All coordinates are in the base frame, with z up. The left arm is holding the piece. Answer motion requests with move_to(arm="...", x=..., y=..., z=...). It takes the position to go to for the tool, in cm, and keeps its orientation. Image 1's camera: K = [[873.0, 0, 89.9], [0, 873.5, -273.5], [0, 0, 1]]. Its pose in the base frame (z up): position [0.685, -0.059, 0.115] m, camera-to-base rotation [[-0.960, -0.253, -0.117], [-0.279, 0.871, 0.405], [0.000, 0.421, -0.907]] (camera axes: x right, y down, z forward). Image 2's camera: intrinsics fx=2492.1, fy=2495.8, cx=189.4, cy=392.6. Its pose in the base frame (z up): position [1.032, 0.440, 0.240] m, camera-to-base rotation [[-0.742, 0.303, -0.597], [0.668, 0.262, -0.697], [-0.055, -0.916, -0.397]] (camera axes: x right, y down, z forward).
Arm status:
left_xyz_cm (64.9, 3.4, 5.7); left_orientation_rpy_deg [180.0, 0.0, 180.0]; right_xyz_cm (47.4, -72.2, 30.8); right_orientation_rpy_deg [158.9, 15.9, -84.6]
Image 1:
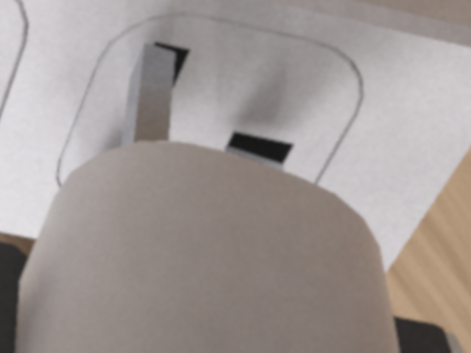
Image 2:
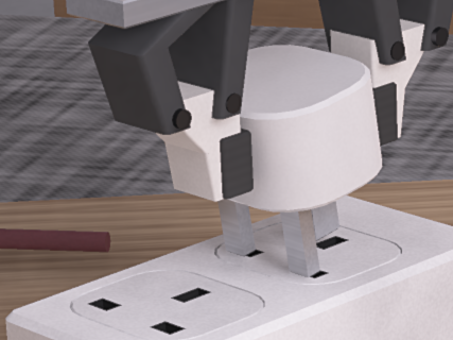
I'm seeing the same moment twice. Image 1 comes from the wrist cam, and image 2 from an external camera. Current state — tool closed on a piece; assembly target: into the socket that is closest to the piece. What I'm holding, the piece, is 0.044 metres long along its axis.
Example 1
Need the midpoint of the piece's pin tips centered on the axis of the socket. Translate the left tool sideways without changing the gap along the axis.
move_to(arm="left", x=64.7, y=3.4, z=5.7)

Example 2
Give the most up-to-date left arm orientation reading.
[180.0, 0.0, 180.0]
